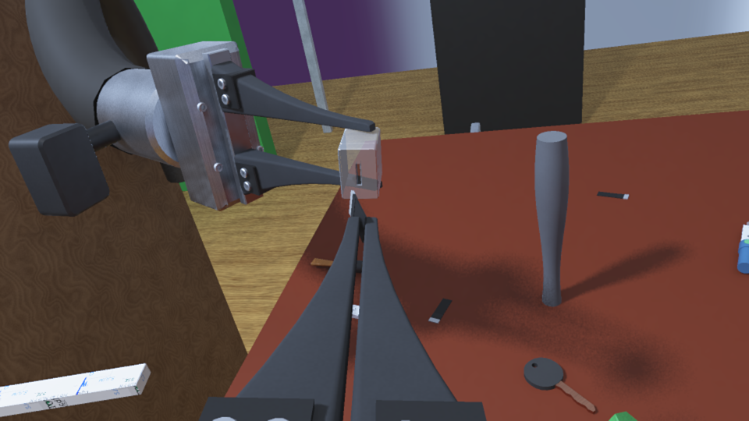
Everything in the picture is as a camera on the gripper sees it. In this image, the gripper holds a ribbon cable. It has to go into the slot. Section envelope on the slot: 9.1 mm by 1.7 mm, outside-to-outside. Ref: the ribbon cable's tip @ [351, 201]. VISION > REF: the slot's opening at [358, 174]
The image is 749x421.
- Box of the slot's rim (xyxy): [355, 164, 361, 184]
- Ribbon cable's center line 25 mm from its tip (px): [362, 225]
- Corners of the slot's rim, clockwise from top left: [355, 164], [359, 164], [361, 184], [357, 184]
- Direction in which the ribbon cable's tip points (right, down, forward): [-0.18, -0.31, 0.93]
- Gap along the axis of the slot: 26.4 mm
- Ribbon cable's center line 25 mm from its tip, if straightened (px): [342, 240]
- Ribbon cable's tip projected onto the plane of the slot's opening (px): [358, 169]
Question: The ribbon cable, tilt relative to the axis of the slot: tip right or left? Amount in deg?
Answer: Left, 12°
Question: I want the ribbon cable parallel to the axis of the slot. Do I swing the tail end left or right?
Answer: Left
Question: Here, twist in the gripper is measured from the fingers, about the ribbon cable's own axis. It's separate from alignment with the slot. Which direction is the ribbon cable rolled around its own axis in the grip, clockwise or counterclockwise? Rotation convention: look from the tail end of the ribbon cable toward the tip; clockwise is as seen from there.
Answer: Clockwise
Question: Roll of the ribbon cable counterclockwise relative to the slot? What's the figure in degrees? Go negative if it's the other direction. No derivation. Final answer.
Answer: -9
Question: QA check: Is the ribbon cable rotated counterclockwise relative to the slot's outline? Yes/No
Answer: No
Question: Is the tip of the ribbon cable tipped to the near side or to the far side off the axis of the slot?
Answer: Far side
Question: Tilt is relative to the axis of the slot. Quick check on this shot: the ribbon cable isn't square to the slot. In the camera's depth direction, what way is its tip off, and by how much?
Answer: Away from the camera, 15°
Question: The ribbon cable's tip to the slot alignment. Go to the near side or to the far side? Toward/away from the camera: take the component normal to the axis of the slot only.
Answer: Far side
